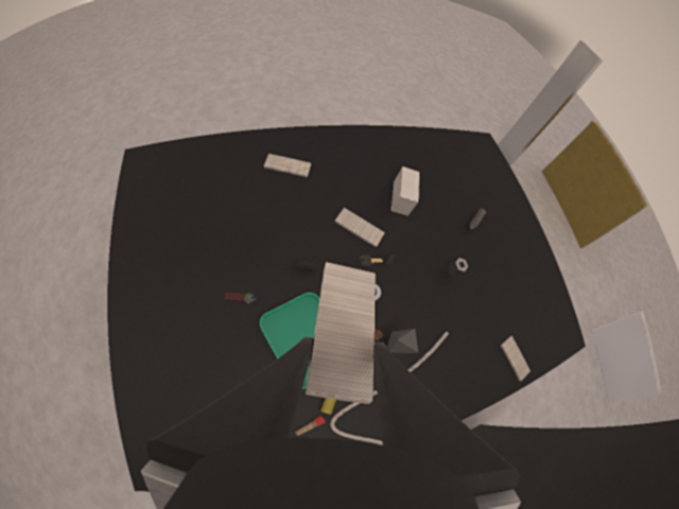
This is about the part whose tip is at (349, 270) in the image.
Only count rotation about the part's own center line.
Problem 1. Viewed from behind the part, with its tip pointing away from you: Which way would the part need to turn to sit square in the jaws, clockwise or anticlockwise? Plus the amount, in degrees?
Anticlockwise, 13°
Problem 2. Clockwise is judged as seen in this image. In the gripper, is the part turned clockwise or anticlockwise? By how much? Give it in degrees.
Clockwise, 13°
